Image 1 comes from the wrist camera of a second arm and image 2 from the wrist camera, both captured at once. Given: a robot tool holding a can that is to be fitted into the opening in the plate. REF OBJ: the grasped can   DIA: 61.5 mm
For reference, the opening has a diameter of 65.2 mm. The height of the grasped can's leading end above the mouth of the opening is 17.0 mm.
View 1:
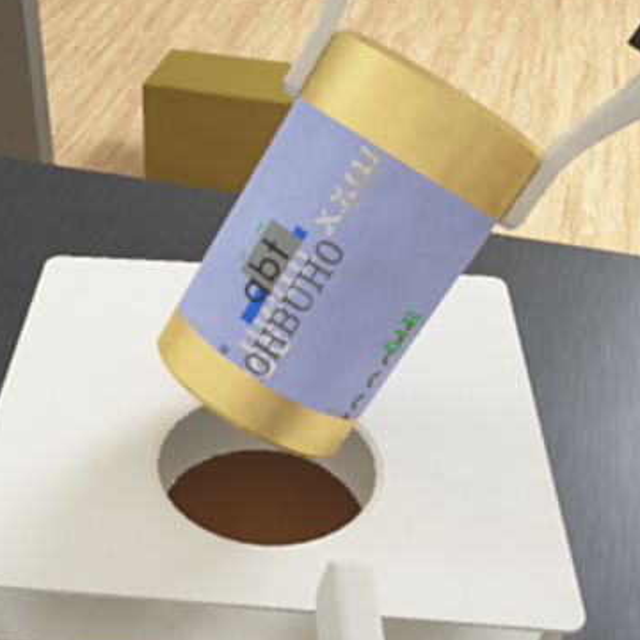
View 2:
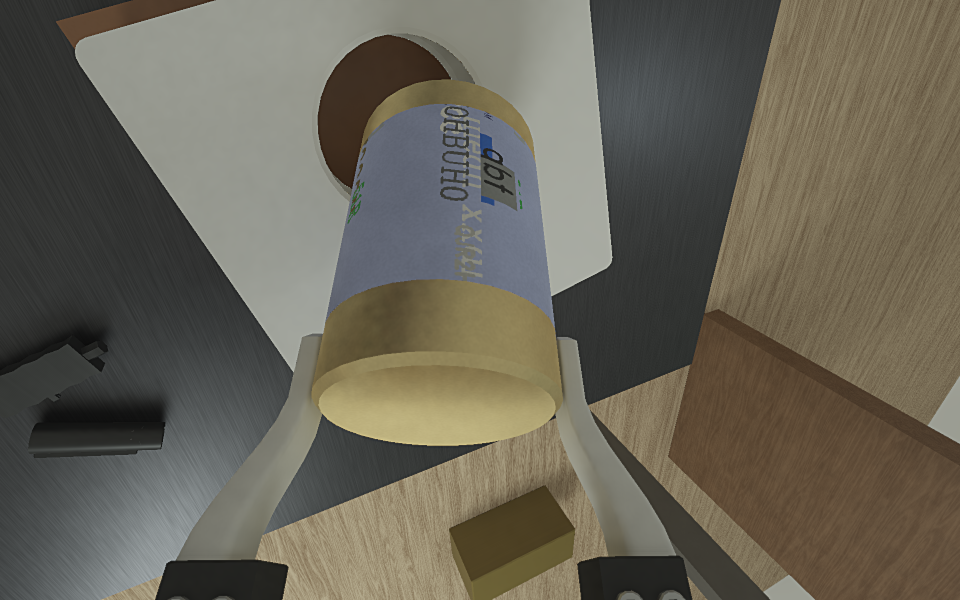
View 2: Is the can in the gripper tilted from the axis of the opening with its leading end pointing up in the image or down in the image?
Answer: Up

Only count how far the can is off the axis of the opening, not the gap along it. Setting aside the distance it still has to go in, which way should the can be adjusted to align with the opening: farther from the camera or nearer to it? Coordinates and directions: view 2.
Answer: Nearer

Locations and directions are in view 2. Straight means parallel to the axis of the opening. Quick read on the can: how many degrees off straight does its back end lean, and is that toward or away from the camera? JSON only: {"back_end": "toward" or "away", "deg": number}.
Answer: {"back_end": "toward", "deg": 5}

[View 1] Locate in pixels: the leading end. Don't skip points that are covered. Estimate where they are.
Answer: (244, 397)

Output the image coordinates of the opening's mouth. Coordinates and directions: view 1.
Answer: (266, 461)

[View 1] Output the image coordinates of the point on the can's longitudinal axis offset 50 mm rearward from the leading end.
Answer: (340, 248)

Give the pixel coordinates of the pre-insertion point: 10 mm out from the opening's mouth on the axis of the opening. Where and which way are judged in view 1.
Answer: (268, 436)

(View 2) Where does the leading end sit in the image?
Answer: (449, 156)

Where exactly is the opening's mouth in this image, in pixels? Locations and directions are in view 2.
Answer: (408, 133)

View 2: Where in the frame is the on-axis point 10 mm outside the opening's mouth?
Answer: (416, 137)

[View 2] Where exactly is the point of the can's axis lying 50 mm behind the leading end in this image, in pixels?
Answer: (445, 266)

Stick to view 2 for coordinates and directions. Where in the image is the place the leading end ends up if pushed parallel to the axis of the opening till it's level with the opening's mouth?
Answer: (433, 148)

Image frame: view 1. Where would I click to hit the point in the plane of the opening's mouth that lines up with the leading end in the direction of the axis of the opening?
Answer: (241, 439)

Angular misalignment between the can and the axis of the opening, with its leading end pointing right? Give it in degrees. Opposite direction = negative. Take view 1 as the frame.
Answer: -28

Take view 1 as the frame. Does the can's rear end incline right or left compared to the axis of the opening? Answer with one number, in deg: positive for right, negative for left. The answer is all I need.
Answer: 28
